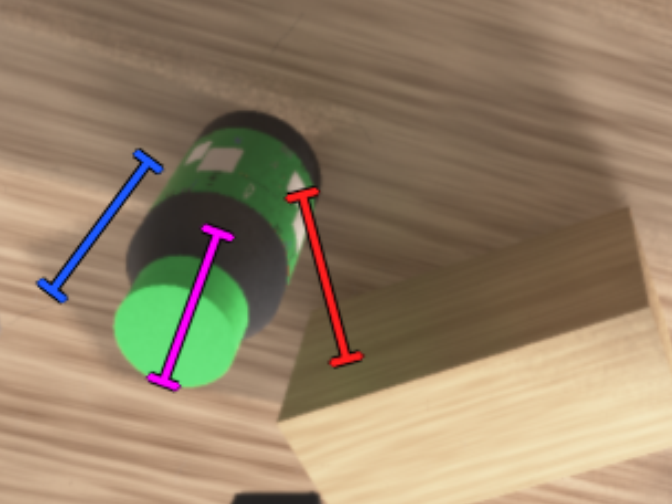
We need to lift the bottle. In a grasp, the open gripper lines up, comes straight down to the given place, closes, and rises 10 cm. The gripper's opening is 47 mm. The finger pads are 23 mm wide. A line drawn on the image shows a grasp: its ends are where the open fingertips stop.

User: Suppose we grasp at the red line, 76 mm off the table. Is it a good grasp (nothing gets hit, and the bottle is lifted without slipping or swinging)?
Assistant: No.
